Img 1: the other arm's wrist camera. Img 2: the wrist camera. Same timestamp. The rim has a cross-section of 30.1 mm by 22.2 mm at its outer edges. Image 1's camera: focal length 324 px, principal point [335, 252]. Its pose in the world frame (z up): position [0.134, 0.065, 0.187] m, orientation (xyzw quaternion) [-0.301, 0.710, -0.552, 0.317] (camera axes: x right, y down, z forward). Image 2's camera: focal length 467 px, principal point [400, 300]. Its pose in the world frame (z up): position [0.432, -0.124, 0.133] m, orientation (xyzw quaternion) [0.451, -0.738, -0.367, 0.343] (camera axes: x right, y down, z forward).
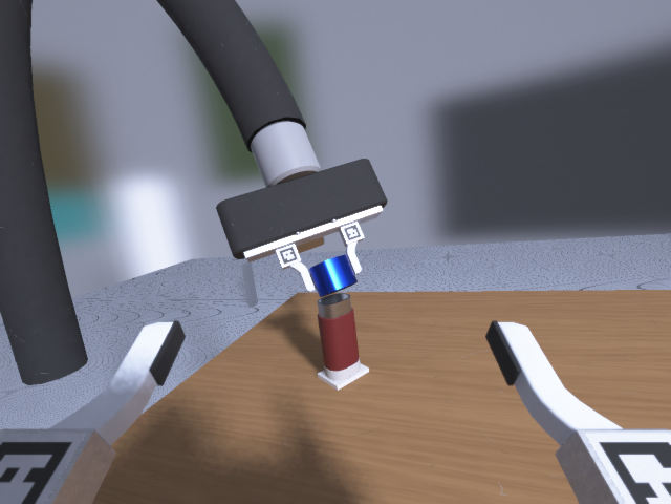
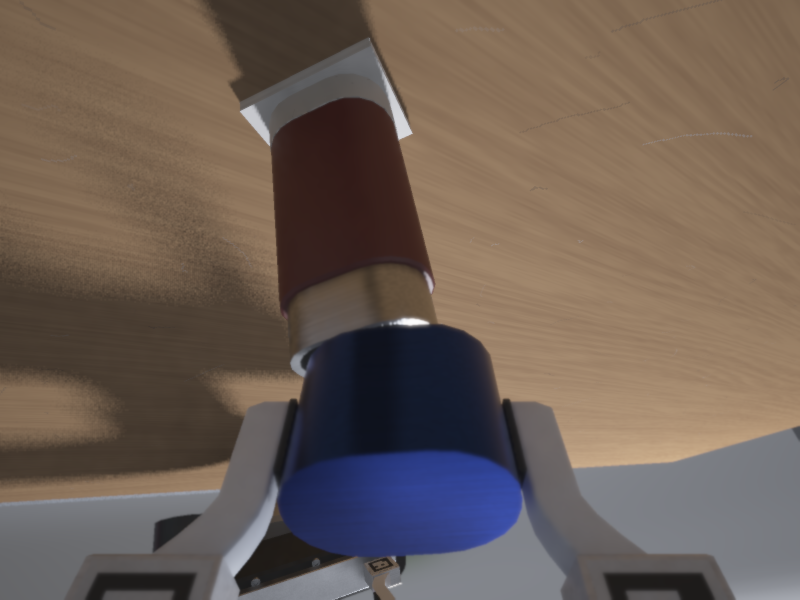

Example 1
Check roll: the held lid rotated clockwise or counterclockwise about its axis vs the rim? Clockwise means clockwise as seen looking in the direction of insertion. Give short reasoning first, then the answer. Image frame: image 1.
Across its leading end, its midline runs from [320, 297] to [356, 283]
Matched to the rim, that would run from [322, 296] to [354, 284]
So it's rolled about 17° clockwise
=> clockwise
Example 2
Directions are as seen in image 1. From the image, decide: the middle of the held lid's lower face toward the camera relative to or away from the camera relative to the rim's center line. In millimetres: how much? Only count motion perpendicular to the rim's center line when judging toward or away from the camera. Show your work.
Image 1: leading end at [338, 290], rim at [333, 298]
Image 2: leading end at [399, 380], rim at [367, 354]
Let g be the gap along the axis, d the offset away from image 1's camera, and s the offset to the right in image 1
s ≈ 5.2 mm
In image 1 it looks 6.7 mm out along the axis: 0.95 g + 0.32 d = 6.7
In image 2 it looks 5.9 mm out along the axis: 0.91 g - 0.39 d + 0.11 s = 5.9
Solving: g = 6.5 mm, d = 1.6 mm
=> away, 1.6 mm
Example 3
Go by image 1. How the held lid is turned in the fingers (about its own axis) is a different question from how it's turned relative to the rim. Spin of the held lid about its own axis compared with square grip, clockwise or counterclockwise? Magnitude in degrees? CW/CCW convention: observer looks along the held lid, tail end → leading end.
counterclockwise, 6°
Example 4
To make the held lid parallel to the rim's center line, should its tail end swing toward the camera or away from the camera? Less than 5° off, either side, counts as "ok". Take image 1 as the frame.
toward
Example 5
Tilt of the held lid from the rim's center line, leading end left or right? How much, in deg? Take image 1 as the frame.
right, 15°
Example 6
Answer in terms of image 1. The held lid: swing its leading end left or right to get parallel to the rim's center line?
left
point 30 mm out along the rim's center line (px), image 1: [329, 265]
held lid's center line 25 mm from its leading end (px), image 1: [328, 263]
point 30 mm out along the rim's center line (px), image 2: [392, 517]
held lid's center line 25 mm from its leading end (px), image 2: [399, 503]
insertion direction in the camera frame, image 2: [-0.18, -0.85, 0.50]
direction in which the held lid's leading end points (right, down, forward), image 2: [0.00, -0.60, 0.80]
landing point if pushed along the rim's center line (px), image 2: [394, 349]
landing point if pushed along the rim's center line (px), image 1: [339, 297]
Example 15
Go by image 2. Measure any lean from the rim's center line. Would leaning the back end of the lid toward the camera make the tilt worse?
Yes
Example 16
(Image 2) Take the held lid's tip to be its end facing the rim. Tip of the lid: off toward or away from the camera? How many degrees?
Away, 24°
